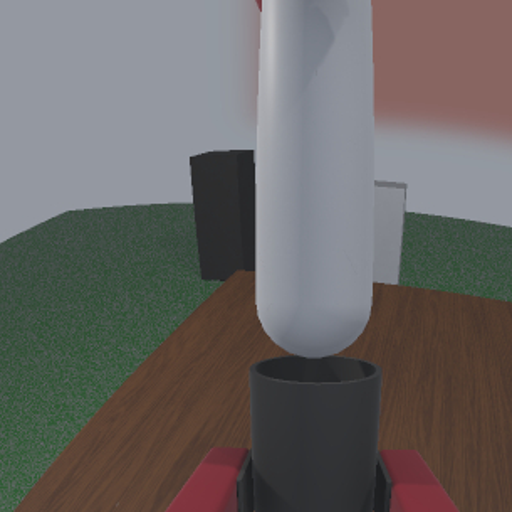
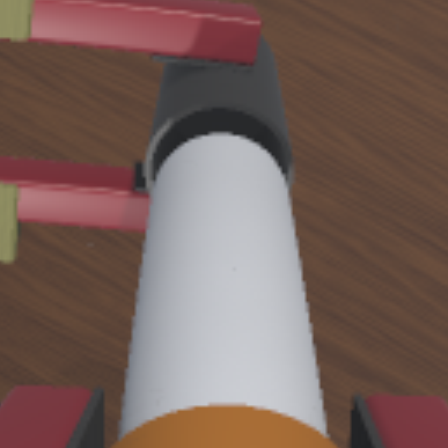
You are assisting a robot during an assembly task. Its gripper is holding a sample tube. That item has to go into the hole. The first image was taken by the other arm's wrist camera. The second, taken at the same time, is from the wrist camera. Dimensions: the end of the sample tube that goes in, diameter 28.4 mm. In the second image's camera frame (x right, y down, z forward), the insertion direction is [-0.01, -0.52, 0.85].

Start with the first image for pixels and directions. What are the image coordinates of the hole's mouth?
(315,367)
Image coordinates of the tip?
(313,355)
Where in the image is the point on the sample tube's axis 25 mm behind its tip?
(314,255)
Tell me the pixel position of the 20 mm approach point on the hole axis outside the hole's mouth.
(316,287)
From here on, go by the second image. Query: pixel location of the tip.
(219,175)
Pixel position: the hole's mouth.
(219,172)
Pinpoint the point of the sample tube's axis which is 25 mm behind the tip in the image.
(220,226)
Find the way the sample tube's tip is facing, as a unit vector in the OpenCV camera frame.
[-0.01, -0.52, 0.85]
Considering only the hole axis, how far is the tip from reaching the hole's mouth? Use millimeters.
2.9 mm
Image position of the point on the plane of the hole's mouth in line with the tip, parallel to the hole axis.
(219,169)
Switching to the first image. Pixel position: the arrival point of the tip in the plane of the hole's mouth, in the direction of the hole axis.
(313,367)
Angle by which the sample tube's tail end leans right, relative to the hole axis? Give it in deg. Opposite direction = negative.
0
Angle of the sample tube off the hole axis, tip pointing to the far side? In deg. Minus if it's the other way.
0
